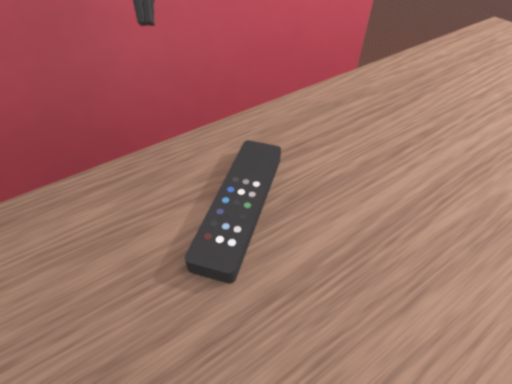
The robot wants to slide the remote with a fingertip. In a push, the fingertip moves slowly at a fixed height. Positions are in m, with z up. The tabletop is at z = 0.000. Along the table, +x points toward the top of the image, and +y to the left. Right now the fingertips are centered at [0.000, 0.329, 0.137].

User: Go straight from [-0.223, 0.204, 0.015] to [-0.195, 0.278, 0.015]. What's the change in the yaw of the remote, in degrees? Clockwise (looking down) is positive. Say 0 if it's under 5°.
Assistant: 36
